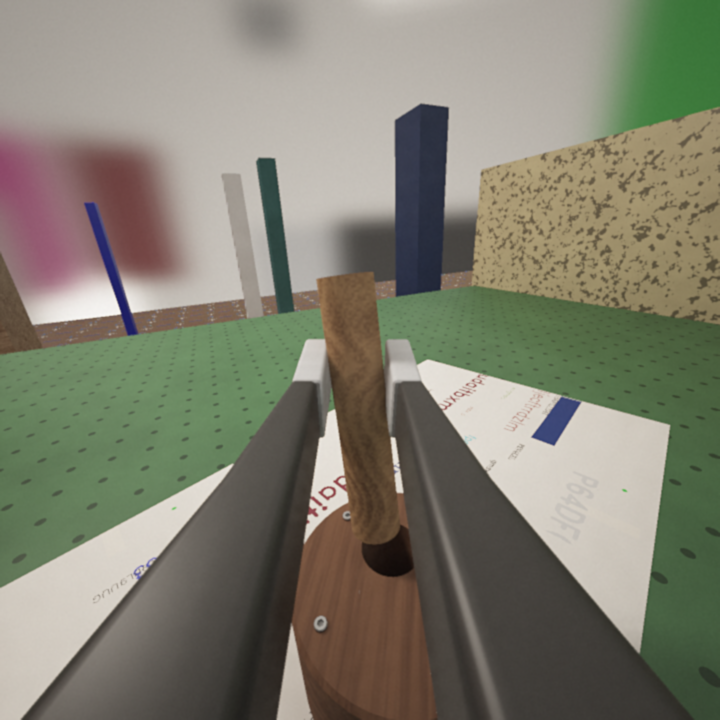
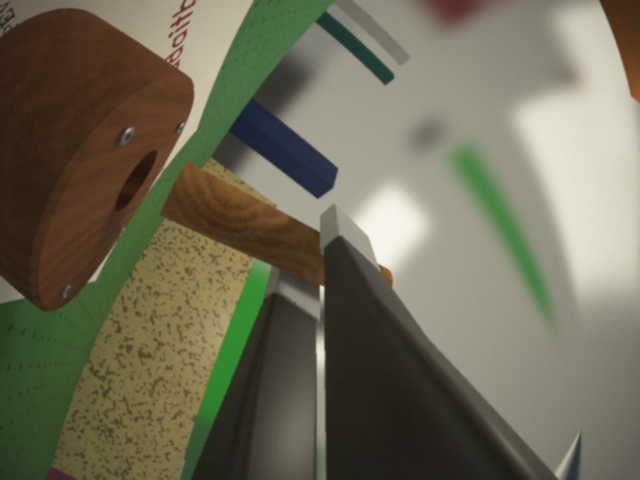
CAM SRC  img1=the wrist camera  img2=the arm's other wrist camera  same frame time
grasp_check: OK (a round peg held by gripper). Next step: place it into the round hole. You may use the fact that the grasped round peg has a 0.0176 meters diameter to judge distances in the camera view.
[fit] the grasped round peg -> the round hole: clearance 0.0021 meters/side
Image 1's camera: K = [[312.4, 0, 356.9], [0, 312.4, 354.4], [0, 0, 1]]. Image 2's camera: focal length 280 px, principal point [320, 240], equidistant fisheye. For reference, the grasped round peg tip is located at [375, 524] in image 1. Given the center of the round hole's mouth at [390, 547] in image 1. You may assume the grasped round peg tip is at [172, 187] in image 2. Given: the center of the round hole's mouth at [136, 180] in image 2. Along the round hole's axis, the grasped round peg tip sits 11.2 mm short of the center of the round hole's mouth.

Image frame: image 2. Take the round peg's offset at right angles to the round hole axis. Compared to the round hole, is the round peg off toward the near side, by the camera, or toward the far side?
Toward the near side, 2 mm.
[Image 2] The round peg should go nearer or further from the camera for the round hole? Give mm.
Further, 2 mm.
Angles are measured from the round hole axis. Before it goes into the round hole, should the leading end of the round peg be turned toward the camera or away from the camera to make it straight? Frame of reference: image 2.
away
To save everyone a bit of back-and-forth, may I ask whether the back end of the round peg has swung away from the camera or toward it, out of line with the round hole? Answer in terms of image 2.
Away
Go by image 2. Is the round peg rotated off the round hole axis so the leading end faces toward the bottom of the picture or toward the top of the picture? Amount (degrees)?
down, 8.3°
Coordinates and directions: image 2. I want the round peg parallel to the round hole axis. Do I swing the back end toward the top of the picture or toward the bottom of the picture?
down
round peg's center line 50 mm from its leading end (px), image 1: [359, 394]
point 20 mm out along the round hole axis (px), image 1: [389, 507]
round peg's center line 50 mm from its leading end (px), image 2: [306, 252]
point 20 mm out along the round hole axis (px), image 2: [187, 217]
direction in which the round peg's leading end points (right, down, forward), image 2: [-0.76, -0.39, -0.51]
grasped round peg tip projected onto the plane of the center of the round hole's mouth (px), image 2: [143, 167]
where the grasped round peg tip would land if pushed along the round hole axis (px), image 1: [376, 546]
